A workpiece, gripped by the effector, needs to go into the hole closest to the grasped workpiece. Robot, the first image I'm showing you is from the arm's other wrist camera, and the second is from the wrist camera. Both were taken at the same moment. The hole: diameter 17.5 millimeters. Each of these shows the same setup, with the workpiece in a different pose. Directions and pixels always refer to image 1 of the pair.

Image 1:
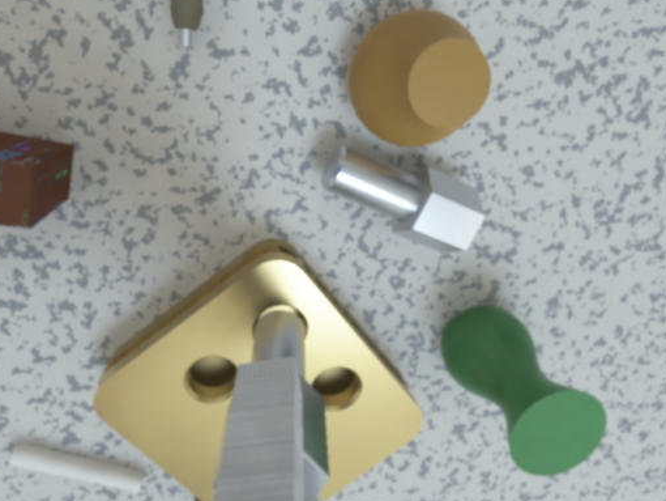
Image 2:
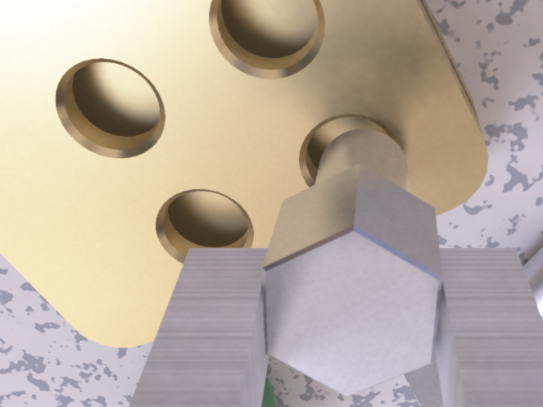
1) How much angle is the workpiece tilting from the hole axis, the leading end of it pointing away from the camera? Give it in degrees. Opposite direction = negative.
-3
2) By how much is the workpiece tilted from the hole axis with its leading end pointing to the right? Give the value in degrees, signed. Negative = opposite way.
+8
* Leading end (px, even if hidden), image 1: (280, 328)
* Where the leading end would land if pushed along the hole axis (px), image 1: (279, 323)
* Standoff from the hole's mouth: 2.6 mm

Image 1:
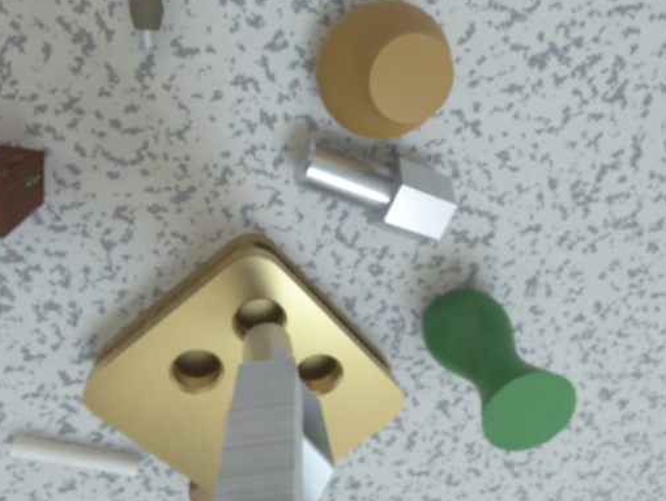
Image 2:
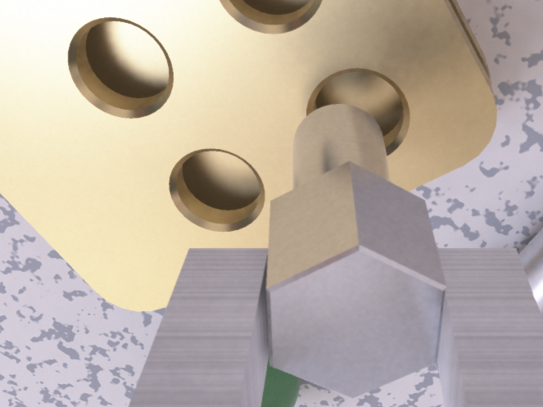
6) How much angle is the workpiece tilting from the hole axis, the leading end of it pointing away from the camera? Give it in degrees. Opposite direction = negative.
+6
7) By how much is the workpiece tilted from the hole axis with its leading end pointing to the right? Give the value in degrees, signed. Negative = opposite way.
+1
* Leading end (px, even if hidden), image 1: (267, 343)
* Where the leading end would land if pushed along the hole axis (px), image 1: (265, 329)
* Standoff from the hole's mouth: 7.6 mm

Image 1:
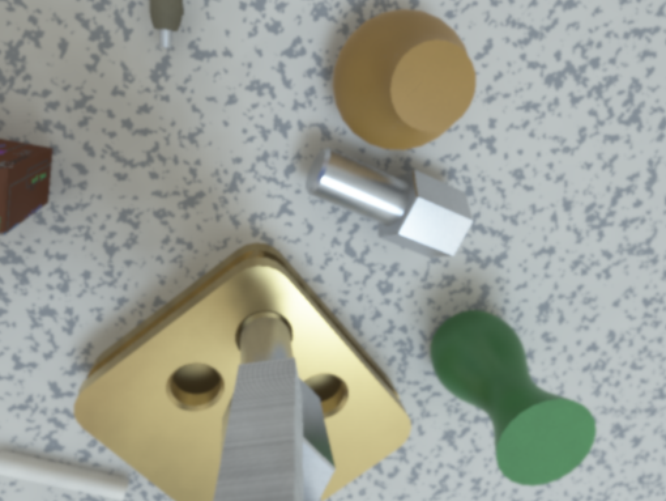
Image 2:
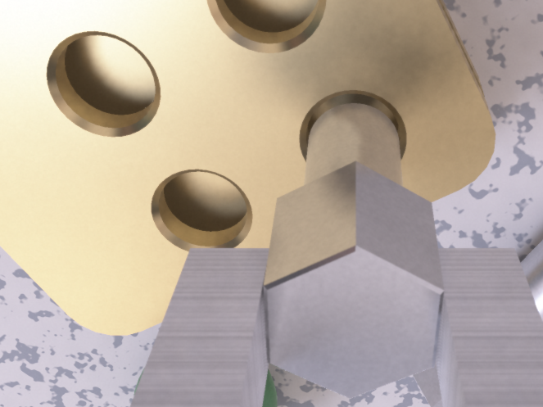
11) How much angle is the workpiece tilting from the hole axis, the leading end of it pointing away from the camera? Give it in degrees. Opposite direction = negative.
0
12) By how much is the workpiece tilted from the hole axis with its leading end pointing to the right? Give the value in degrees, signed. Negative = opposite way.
0
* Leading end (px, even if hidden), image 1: (265, 336)
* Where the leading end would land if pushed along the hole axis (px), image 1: (265, 335)
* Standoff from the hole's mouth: 0.2 mm

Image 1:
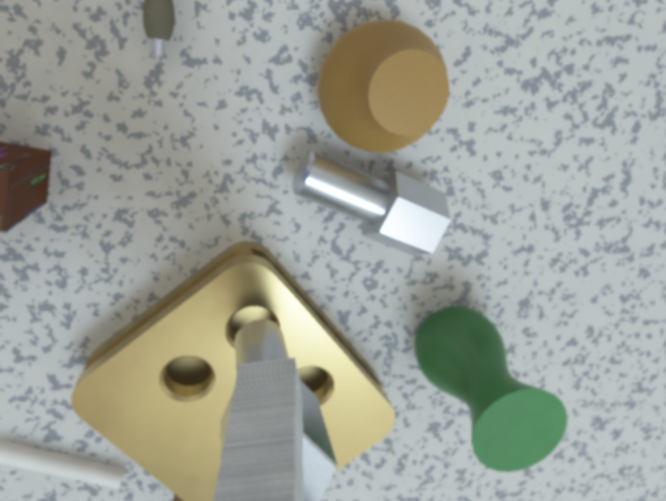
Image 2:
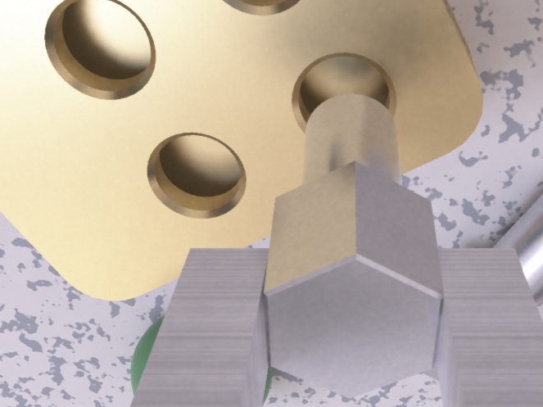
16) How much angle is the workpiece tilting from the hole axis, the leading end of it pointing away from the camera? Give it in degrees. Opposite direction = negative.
+1
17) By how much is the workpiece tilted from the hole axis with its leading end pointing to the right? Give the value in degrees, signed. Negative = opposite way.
-3
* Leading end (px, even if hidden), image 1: (259, 339)
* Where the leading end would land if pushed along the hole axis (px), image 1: (258, 325)
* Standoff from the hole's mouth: 7.7 mm

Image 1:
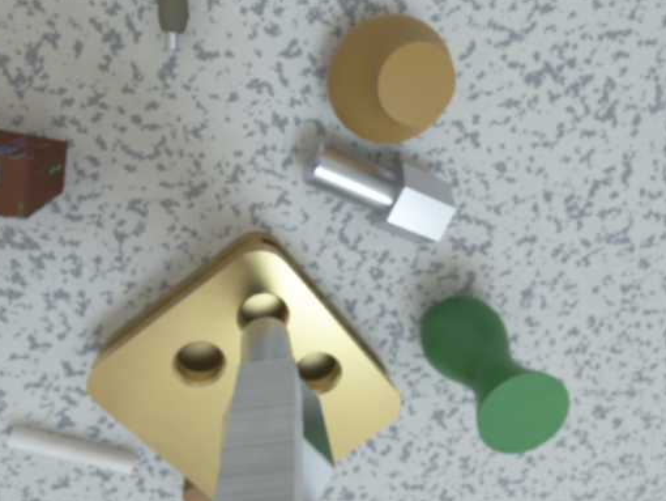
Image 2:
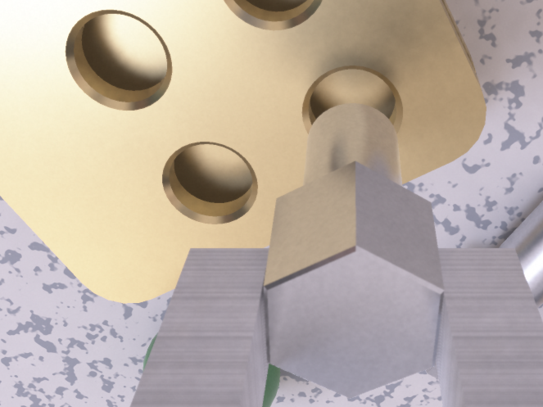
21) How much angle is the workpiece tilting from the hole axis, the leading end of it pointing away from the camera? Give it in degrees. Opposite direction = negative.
0
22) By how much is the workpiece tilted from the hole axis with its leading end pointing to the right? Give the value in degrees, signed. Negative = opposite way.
0
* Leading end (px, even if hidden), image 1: (265, 336)
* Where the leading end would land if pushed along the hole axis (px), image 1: (263, 316)
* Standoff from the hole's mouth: 11.9 mm
